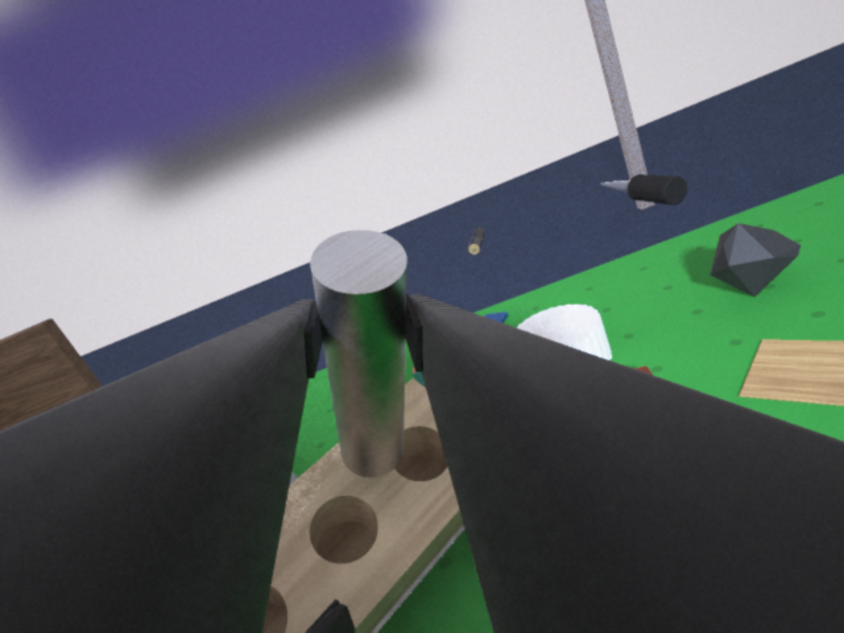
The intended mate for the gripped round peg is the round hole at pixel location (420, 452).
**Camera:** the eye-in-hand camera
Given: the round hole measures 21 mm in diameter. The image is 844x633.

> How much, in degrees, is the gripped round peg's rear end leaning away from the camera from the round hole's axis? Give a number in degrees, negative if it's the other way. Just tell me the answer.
-0.4
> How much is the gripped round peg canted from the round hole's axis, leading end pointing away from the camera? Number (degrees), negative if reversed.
0.4
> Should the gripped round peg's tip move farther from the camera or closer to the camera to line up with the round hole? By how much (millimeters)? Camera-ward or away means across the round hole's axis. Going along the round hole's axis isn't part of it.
3.2 mm farther
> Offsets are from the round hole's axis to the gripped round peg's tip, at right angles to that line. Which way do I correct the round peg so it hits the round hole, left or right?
right
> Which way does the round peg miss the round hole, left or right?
left
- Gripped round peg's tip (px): (372, 448)
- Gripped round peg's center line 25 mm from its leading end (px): (369, 405)
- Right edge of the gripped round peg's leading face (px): (403, 448)
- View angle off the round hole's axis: 28.7°
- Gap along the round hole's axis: 8.4 mm
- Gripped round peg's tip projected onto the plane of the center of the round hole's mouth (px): (372, 460)
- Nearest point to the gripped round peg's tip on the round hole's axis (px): (421, 440)
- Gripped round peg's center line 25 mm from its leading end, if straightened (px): (370, 405)
